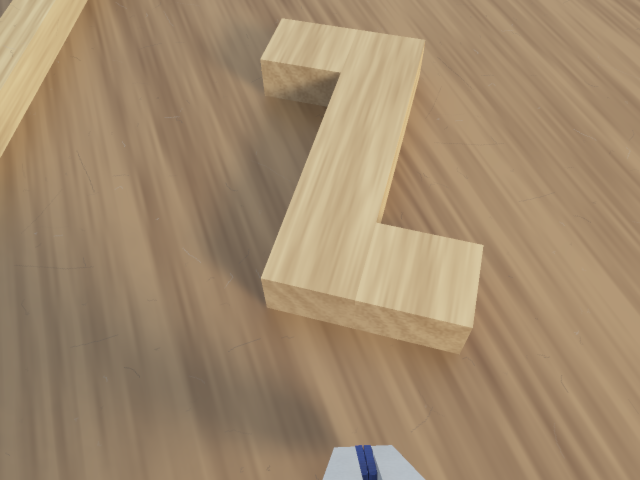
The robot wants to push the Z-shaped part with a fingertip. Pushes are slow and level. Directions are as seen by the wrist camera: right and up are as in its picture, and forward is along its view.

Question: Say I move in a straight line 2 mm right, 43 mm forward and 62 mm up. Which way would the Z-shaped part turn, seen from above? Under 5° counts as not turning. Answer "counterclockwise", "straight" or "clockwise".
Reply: straight

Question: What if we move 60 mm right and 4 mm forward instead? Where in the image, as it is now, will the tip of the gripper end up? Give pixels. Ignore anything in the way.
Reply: (583, 457)

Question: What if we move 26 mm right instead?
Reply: (461, 463)
